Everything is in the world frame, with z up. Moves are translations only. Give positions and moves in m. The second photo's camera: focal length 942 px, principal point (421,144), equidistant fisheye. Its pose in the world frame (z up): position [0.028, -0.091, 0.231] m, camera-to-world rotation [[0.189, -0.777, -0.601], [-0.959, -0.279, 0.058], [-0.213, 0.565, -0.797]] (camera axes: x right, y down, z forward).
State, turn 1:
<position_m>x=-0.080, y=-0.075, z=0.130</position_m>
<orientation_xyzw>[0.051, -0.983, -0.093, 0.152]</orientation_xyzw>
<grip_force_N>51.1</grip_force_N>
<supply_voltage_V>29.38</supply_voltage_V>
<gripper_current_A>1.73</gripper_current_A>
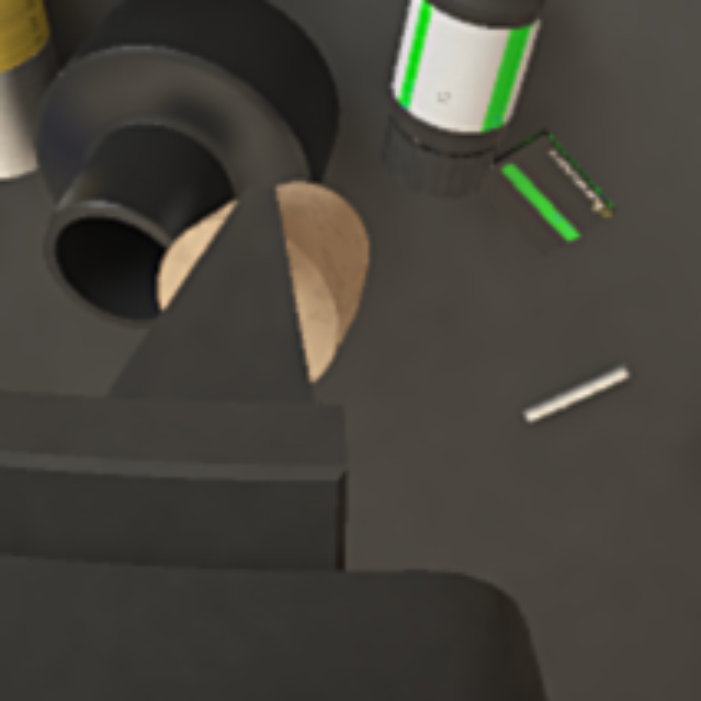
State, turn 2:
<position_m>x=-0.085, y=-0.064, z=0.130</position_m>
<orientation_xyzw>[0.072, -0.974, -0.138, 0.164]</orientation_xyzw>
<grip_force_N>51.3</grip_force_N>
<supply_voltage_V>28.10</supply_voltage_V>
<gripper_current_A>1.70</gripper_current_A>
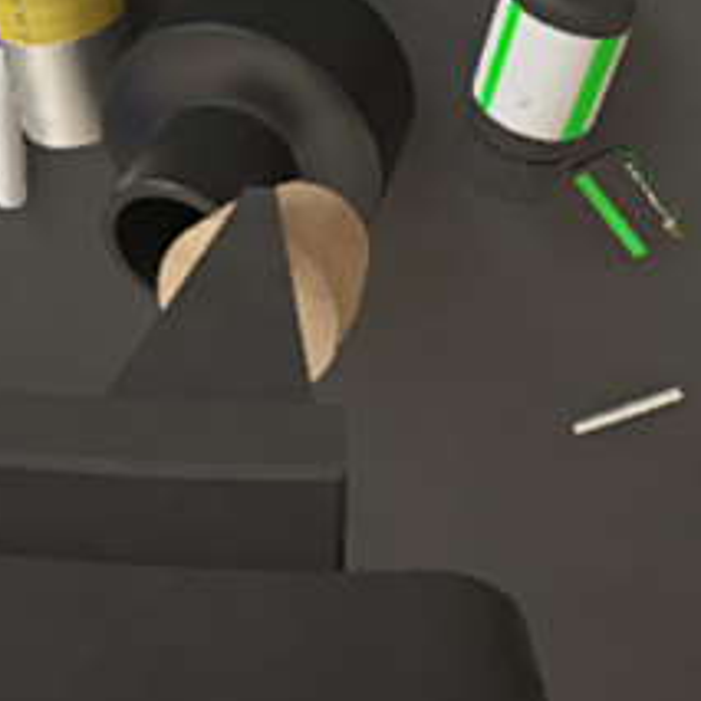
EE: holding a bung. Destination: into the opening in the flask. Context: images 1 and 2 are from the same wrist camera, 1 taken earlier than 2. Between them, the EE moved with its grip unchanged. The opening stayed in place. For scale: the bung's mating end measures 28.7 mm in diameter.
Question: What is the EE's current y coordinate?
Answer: -0.064
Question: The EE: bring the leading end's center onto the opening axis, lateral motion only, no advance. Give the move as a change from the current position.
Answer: x=-0.019, y=0.028, z=0.000
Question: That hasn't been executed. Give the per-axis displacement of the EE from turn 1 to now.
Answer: x=-0.005, y=0.011, z=0.000
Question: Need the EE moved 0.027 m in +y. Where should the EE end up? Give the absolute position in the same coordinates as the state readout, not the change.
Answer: x=-0.085, y=-0.037, z=0.130
